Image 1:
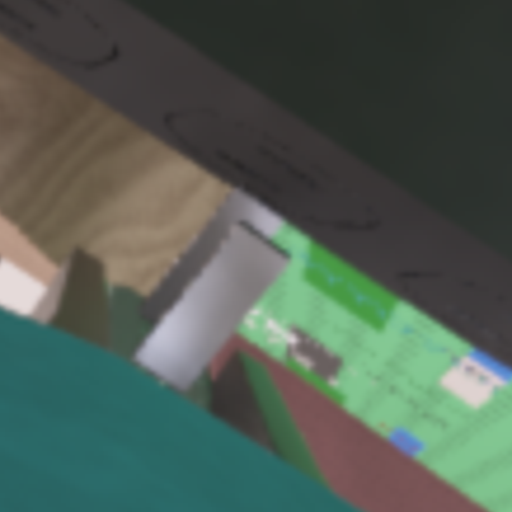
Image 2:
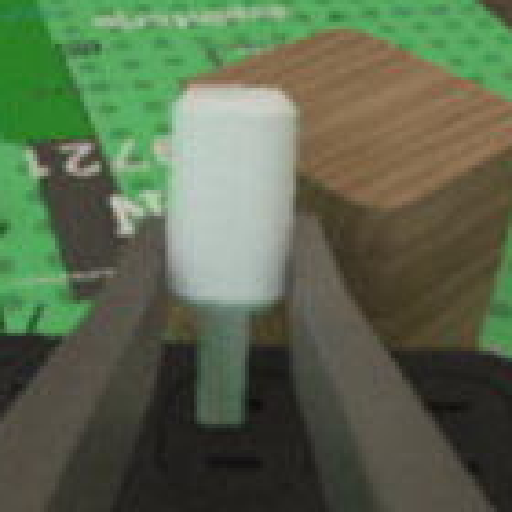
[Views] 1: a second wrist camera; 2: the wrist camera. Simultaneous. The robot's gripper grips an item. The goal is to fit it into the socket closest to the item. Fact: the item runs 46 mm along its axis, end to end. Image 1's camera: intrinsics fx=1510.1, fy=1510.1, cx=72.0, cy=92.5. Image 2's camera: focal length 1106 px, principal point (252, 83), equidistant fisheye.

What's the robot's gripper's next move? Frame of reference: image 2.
Swing the item's tail end 3.5° left and 23.6° to the near side, pivoting on its tip. Twist it 3.3° clockwise, as seen from its tail end. Shift the item 2.4 mm right. Then guide it straight in.

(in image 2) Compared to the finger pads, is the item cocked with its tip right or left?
left
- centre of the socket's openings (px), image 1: (267, 170)
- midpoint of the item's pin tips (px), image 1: (264, 218)
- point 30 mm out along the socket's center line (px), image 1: (116, 423)
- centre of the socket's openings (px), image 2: (236, 430)
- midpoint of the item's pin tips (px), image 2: (219, 409)
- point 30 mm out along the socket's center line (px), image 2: (235, 269)
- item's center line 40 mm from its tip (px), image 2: (233, 136)
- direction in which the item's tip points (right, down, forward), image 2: [-0.05, 1.00, 0.06]
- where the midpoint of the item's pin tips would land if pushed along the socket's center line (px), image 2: (220, 429)
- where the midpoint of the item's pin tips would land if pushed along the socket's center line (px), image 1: (286, 182)
